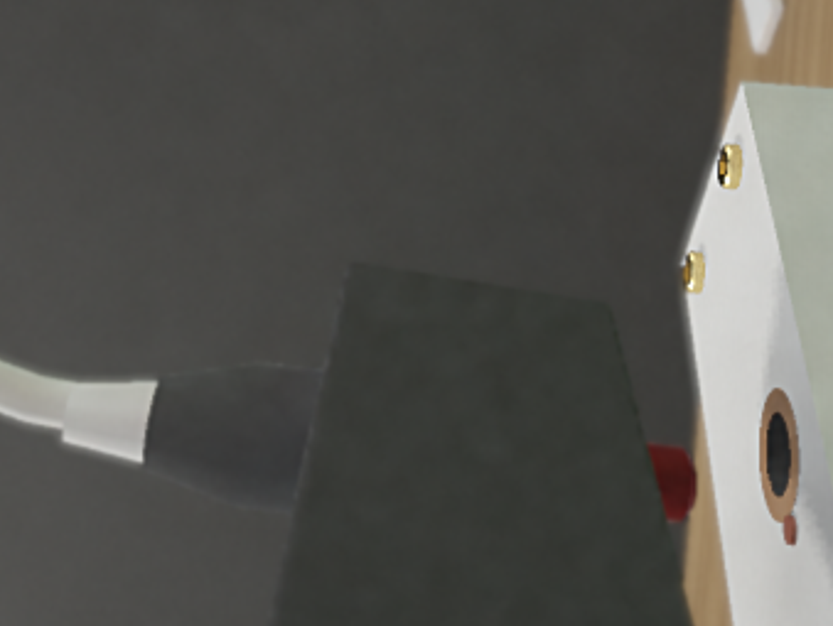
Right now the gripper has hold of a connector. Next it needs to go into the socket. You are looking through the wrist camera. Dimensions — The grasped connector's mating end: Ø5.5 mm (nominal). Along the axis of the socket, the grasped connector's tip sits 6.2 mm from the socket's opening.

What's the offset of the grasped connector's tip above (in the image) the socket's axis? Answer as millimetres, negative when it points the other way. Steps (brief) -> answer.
Leading end at (690, 485), socket at (778, 454)
Gap along the axis ≈ 6.2 mm
Pushed straight in, it lands at (771, 491)
Its miss has a component of 38.1 px down in the image
Scale that way ≈ 14.17 px/mm
Offset = 38.1 / 14.17 = 2.7 mm
=> -2.7

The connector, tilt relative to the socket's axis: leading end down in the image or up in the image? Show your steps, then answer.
Leading end at (690, 485)
30 mm back along its center line: (294, 438)
If it were straight, that would be at (293, 454)
The difference has a component of 16.3 px up in the image
At about 14.26 px/mm, that's 16.3 / 14.26 = 1.1 mm
Its tail end leans asin(1.1 / 30) = 2° that way, so its leading end points down in the image
=> down

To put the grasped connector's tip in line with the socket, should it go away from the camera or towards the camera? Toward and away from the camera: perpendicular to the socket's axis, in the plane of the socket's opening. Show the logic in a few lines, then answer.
Leading end at (690, 485), socket at (778, 454)
Gap along the axis ≈ 6.2 mm
Pushed straight in, it lands at (771, 491)
Its miss has a component of 7.9 px away from the camera
Scale that way ≈ 4.14 px/mm
Offset = 7.9 / 4.14 = 1.9 mm
=> towards

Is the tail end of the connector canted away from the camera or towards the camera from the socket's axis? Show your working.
If it were straight, the connector would be seen about 76° from end-on
It's seen about 72° from end-on
Its tail end leans 76 - 72 = 4° towards the camera, so its leading end points away from the camera
=> towards

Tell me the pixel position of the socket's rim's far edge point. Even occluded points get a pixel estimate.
(766, 453)

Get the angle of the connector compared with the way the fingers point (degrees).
88°

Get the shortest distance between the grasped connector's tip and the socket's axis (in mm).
3.3 mm
